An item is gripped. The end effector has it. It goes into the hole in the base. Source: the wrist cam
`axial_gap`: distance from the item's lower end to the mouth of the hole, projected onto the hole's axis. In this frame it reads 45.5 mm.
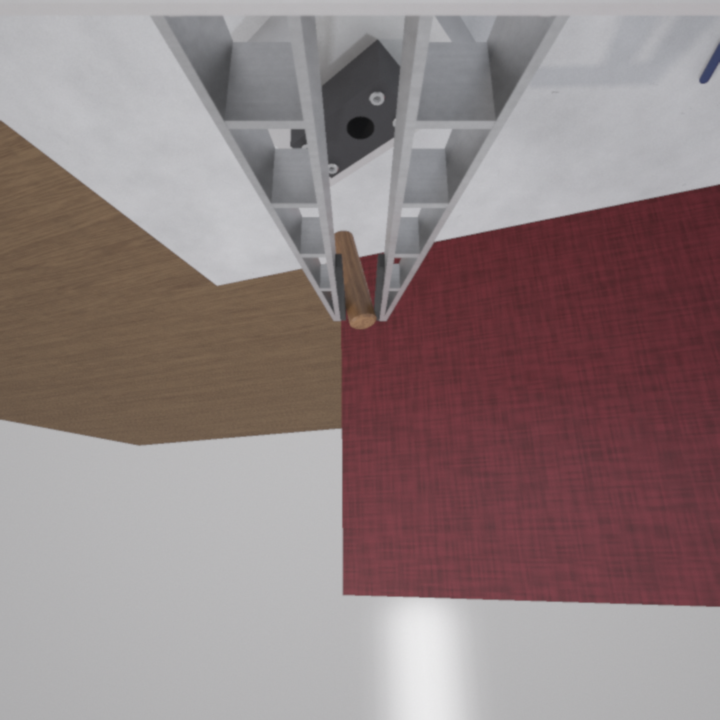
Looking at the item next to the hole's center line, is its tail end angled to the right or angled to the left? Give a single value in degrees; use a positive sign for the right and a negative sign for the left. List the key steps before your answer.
Tip at (341, 237)
30 mm back along its center line: (357, 299)
If it were straight, that would be at (341, 304)
The difference has a component of 16.0 px to the right
At about 2.66 px/mm, that's 16.0 / 2.66 = 6.0 mm
Its tail end leans asin(6.0 / 30) = 12° that way, so its tip points to the left
So: +12
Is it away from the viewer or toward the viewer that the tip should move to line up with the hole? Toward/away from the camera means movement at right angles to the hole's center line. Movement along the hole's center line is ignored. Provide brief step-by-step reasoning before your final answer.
Tip at (341, 237), hole at (360, 128)
Gap along the axis ≈ 45.5 mm
Pushed straight in, it lands at (340, 148)
Its miss has a component of 20.4 px away from the viewer
Scale that way ≈ 1.88 px/mm
Offset = 20.4 / 1.88 = 10.9 mm
So: Toward
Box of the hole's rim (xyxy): [346, 116, 374, 139]
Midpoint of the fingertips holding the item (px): (360, 314)
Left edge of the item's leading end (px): (330, 239)
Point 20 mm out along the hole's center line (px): (361, 166)
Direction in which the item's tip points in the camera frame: [-0.22, -0.88, 0.42]
